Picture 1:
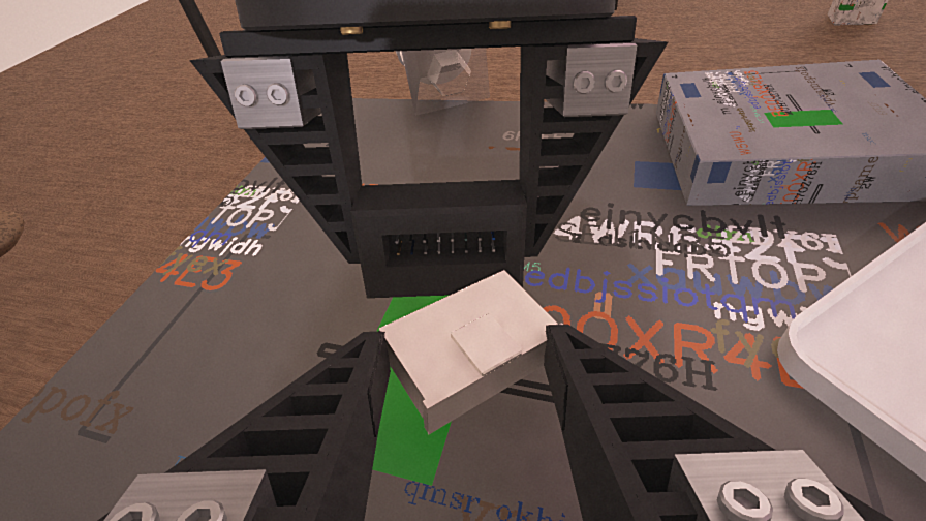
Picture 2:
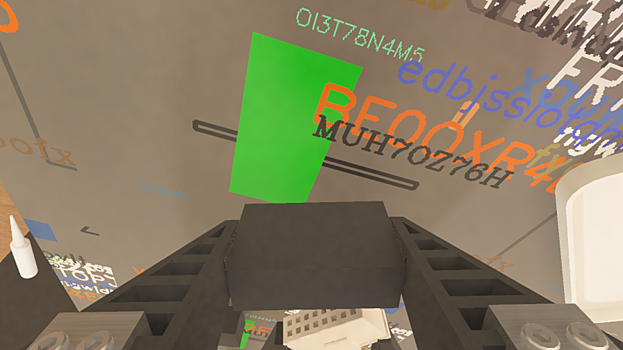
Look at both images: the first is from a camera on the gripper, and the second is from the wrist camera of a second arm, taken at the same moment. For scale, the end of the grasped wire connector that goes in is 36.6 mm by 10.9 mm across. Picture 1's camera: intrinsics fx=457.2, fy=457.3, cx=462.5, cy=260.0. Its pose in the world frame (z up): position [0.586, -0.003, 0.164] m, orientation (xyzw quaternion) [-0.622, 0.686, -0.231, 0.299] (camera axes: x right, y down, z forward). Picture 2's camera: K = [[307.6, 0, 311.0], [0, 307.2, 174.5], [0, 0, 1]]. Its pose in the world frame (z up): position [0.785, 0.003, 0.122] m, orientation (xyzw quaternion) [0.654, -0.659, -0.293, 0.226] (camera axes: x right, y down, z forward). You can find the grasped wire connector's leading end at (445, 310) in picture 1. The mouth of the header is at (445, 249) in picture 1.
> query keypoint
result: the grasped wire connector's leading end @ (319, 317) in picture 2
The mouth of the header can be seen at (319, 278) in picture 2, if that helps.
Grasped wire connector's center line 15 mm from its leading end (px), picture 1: (478, 351)
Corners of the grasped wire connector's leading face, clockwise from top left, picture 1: (378, 327), (503, 269), (500, 296), (383, 354)

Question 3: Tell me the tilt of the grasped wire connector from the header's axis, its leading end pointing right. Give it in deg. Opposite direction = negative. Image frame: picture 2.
-32

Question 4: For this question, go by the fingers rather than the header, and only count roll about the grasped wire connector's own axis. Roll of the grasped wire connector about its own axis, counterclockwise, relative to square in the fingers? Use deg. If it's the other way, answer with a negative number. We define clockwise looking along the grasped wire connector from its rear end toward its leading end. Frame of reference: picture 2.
-4
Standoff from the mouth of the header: 25.8 mm
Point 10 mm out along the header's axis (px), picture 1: (445, 267)
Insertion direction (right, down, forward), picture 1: [-0.02, -0.55, 0.84]
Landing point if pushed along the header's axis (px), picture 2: (319, 272)
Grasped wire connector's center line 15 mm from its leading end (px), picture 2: (338, 329)
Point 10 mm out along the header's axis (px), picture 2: (319, 297)
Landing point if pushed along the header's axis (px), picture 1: (446, 256)

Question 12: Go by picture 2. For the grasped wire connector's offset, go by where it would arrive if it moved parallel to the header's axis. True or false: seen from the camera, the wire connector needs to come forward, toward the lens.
True

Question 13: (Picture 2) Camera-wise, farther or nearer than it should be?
Farther

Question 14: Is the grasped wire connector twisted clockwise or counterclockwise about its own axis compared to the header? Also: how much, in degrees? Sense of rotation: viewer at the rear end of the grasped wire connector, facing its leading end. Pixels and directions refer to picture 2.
0°

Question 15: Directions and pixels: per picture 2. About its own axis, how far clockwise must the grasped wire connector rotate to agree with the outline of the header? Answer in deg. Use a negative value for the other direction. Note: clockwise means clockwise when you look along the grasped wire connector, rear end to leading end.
0

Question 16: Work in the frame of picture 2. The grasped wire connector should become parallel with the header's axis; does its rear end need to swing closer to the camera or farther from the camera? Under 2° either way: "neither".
Closer

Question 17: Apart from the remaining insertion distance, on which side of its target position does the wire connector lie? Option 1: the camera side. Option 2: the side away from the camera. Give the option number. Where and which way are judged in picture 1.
2

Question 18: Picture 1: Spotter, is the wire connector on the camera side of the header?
No
